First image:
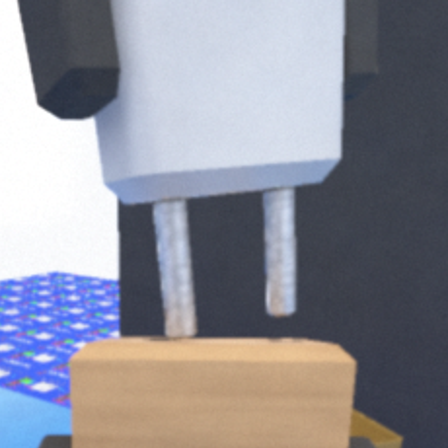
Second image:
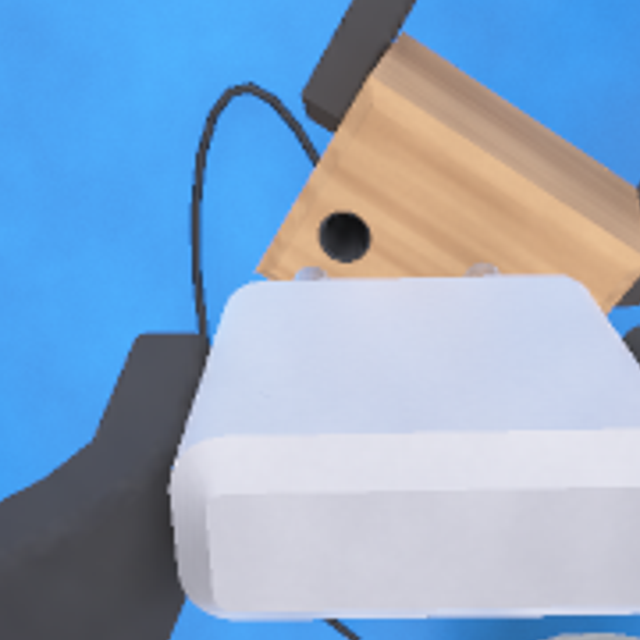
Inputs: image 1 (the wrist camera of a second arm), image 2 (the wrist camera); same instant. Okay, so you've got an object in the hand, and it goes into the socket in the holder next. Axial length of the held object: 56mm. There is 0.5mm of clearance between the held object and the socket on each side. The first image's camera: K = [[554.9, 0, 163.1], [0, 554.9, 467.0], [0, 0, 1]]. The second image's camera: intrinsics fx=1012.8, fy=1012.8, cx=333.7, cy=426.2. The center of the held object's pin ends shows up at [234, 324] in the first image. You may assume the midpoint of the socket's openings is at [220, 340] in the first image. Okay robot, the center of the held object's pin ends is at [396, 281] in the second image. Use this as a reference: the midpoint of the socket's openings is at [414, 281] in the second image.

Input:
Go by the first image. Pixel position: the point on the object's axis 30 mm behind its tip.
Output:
[221, 95]
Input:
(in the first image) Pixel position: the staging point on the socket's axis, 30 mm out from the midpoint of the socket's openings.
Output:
[227, 123]
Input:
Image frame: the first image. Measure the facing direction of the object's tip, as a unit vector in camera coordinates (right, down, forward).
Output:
[0.11, 0.90, 0.41]
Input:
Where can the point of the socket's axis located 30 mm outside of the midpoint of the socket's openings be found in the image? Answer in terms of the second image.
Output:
[373, 412]
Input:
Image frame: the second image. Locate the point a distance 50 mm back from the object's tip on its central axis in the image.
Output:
[431, 507]
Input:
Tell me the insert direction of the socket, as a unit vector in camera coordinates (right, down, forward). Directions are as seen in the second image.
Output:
[0.19, -0.51, 0.84]
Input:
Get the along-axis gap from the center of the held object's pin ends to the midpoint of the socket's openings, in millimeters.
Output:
2.3 mm
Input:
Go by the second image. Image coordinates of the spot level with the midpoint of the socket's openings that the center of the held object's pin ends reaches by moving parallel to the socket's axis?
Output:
[399, 273]
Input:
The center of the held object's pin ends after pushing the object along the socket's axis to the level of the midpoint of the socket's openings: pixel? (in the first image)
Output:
[233, 340]
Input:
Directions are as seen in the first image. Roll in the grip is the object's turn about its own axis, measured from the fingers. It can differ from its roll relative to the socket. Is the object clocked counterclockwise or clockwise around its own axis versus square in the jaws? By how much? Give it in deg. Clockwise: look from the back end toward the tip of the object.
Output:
0 degrees
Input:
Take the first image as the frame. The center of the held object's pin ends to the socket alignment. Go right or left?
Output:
left
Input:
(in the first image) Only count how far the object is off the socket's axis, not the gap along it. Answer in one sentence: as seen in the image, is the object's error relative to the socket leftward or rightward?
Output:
Its error is rightward.
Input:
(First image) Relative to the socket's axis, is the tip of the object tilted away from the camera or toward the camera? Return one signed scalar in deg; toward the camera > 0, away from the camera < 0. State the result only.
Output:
-10
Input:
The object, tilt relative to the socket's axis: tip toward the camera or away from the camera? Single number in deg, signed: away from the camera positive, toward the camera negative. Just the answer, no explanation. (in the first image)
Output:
10
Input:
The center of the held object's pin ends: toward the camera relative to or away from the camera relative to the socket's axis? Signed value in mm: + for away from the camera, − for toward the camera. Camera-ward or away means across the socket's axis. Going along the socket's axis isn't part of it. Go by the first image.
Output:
0.3
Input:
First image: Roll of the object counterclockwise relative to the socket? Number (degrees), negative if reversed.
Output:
32
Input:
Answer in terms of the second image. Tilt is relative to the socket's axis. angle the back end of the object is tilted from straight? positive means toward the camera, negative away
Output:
+8°
